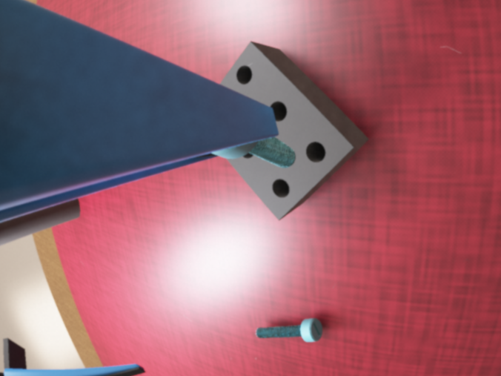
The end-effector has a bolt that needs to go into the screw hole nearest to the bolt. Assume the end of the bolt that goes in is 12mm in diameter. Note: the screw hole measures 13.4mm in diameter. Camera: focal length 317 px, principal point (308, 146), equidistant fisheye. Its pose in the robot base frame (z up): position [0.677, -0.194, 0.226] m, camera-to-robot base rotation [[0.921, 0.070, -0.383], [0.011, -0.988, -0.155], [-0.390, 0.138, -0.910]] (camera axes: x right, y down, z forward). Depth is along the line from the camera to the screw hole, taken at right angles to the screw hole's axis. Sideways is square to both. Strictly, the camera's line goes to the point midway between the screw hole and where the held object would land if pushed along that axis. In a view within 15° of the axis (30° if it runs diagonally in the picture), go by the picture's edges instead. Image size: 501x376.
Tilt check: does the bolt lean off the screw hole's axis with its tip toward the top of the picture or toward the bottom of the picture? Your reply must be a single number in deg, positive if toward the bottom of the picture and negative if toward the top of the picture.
+16
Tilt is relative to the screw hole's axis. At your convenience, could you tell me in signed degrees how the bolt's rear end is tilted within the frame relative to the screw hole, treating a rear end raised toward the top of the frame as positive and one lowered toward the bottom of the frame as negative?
+16°
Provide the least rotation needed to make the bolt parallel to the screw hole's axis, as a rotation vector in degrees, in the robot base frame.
[21, -7, 0]
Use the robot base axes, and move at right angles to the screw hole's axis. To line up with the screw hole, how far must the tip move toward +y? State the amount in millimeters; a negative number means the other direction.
-2.1
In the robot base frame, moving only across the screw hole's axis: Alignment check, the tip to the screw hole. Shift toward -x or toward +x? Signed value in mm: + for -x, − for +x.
-4.0
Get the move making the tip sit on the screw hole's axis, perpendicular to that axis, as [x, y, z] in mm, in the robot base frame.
[4.0, -2.1, 0.0]
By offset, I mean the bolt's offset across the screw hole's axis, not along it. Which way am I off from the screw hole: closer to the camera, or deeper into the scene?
Deeper into the scene.
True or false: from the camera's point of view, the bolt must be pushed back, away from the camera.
False
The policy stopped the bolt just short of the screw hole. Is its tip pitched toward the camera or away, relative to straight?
Its tip is pitched away from the camera.
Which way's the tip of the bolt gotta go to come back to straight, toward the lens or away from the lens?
Toward
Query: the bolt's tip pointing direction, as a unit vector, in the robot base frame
[-0.11, -0.35, -0.93]
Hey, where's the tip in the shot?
(285, 157)
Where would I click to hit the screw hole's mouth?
(315, 152)
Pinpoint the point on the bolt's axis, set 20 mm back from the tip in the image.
(272, 150)
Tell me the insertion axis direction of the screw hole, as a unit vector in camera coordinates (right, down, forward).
[0.39, -0.14, 0.91]
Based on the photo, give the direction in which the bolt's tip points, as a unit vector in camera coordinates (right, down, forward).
[0.25, 0.21, 0.94]
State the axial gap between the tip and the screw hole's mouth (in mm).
33.8 mm
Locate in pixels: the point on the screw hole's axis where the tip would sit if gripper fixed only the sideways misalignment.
(292, 161)
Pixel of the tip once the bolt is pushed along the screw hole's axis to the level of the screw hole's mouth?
(309, 148)
